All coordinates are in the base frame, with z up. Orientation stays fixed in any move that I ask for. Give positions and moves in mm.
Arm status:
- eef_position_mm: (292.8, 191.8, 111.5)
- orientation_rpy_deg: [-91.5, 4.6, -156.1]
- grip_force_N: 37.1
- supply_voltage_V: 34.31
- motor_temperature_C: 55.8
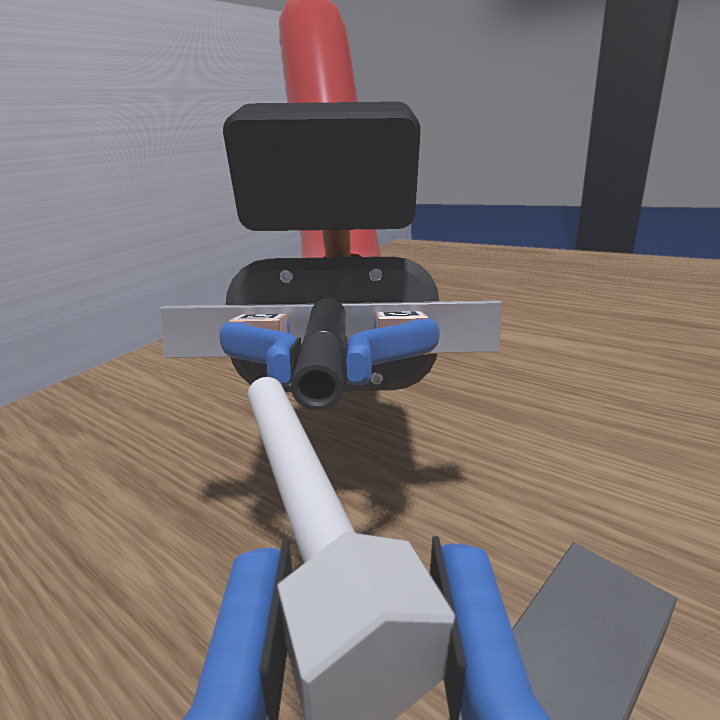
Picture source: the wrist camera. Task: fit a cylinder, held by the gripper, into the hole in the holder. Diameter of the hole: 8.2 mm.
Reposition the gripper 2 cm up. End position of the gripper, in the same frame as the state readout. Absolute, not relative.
(292.8, 191.8, 131.5)
